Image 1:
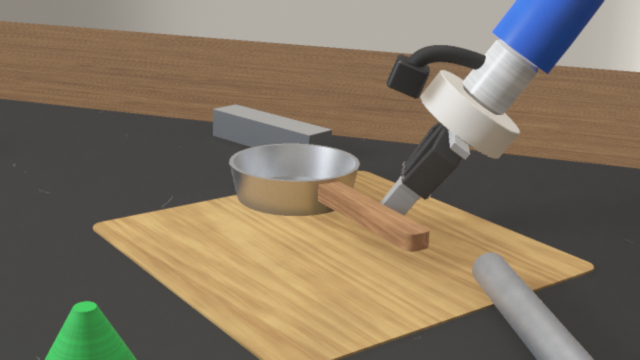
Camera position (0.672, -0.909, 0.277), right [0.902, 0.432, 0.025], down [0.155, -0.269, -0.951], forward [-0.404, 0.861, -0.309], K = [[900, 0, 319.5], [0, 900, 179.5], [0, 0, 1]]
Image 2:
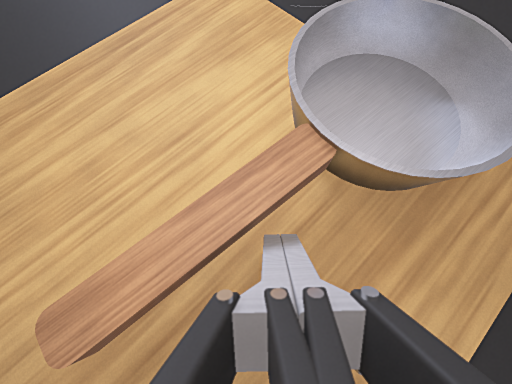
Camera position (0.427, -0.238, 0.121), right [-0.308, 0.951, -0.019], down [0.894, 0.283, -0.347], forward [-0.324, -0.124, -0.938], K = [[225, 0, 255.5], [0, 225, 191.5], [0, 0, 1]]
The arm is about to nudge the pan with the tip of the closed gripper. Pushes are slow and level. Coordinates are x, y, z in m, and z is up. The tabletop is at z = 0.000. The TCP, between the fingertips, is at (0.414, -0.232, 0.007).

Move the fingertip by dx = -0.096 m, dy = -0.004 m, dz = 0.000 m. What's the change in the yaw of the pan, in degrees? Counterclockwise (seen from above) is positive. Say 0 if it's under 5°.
-43

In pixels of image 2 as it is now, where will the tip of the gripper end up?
(315, 101)

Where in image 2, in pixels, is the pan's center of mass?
(369, 112)

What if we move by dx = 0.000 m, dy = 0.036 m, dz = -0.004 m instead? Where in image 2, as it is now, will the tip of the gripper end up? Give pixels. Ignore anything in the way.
(350, 277)

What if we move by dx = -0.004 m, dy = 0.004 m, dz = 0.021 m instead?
(295, 242)

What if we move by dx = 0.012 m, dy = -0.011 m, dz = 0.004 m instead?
(251, 271)

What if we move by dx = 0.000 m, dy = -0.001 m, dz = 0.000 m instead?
(278, 252)

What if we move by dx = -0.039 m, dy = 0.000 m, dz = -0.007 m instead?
(297, 187)

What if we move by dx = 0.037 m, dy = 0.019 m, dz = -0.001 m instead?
(300, 352)
